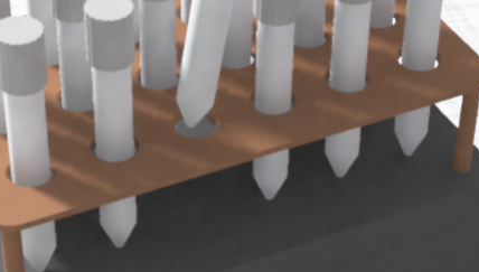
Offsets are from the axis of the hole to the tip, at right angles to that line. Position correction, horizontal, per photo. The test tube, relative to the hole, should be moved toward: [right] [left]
Right
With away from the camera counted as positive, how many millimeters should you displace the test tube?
5 mm
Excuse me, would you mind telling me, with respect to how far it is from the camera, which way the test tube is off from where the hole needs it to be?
Too near the camera
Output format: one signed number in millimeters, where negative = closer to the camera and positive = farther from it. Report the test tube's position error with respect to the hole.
-5
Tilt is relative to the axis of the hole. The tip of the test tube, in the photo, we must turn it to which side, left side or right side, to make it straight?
right
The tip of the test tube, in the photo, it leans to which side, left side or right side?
left
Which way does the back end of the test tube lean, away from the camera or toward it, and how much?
Toward the camera, 6 degrees.
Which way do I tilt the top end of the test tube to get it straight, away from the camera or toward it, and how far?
Away from the camera, 6 degrees
